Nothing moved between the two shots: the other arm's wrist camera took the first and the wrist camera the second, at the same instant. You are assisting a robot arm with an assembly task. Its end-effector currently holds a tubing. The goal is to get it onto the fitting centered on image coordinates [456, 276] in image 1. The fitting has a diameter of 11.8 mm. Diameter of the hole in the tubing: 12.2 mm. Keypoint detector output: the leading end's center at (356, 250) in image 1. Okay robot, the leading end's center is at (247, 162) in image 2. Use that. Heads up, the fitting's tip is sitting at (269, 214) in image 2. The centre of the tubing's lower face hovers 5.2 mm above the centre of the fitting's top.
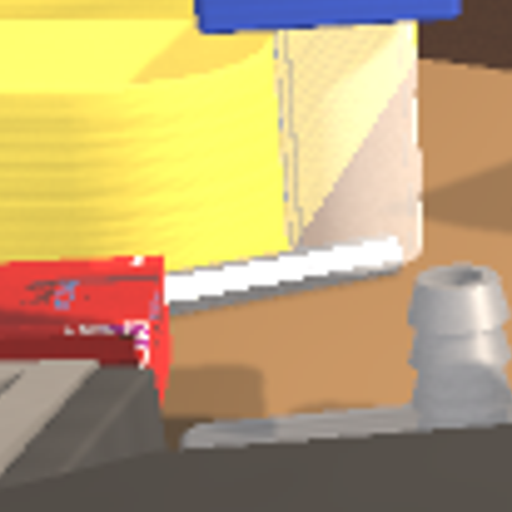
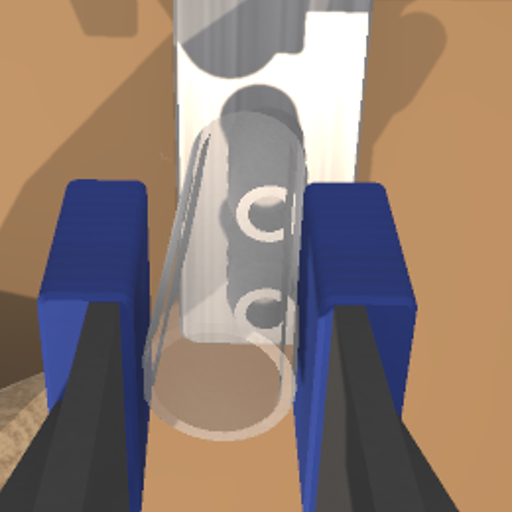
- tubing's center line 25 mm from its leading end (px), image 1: (344, 41)
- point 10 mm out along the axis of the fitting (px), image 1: (453, 195)
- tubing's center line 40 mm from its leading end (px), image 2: (219, 367)
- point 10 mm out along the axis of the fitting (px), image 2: (271, 255)
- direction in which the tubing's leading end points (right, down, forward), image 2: [0.12, -0.55, 0.83]
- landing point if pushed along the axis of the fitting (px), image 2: (246, 142)
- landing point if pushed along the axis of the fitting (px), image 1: (358, 293)
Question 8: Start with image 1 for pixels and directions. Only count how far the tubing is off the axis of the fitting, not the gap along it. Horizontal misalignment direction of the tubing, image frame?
left
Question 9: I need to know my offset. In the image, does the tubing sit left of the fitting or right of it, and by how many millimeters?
Left of it, 11.0 mm
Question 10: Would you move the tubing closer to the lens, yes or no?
No
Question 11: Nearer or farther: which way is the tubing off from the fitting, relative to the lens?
Nearer
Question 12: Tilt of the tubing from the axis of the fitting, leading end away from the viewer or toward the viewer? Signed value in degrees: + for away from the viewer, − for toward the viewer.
4
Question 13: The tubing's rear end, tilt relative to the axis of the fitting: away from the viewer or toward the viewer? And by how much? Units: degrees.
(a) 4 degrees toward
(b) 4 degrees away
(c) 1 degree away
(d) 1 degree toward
a
